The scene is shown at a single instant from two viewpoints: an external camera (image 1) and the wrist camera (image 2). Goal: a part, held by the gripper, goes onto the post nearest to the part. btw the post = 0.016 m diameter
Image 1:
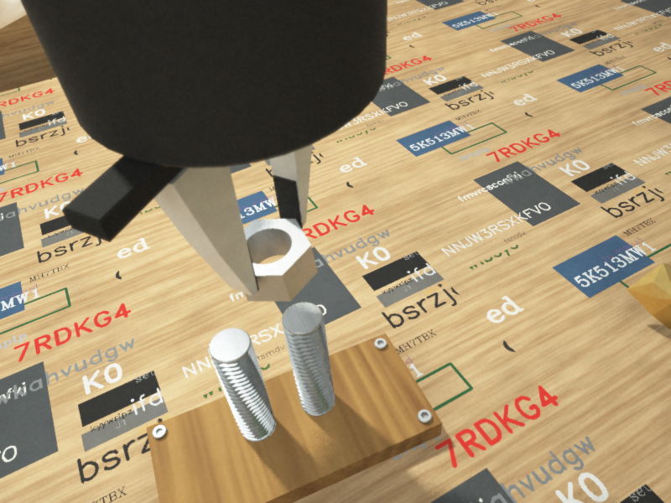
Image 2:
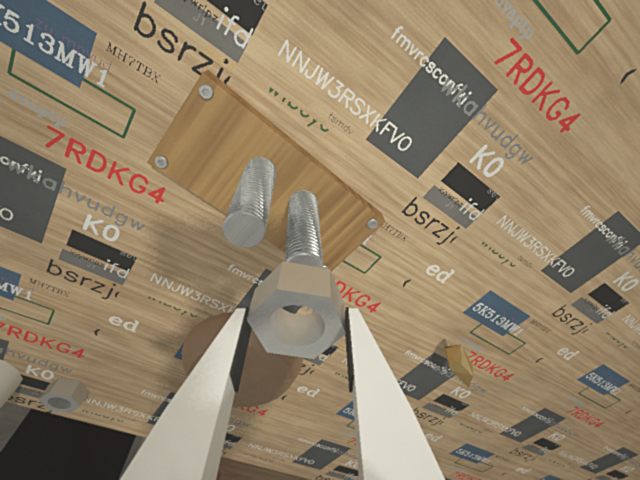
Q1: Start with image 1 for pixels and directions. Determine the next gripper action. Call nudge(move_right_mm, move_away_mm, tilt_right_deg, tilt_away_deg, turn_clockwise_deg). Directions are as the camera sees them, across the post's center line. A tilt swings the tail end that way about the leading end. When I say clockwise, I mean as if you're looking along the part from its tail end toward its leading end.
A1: nudge(6.0, -3.2, 4, 2, 0)
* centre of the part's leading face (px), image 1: [276, 272]
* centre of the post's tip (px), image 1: [302, 317]
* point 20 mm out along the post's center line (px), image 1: [295, 280]
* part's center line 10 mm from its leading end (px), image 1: [269, 253]
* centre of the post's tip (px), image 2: [303, 269]
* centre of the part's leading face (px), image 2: [300, 295]
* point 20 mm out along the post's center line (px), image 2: [304, 305]
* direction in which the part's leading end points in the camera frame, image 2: [0.02, -0.51, 0.86]
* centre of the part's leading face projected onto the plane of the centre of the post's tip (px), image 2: [300, 256]
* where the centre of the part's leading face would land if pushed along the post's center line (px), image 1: [285, 313]
